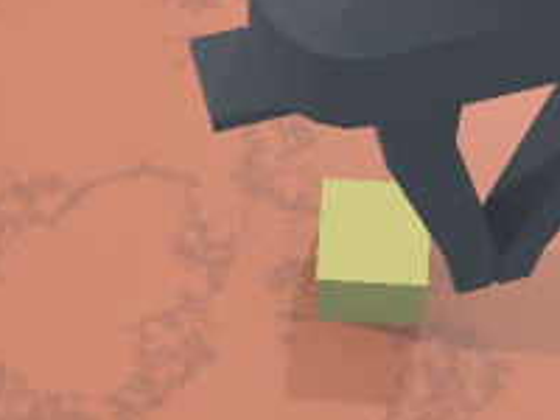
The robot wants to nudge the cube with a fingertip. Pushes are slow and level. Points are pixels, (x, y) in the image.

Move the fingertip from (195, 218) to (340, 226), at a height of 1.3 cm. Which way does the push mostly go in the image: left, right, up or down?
right

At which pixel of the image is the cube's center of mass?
(373, 252)

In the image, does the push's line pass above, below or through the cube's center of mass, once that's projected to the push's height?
Above it

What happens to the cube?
It slides, and turns clockwise by about 30° (seen from above).
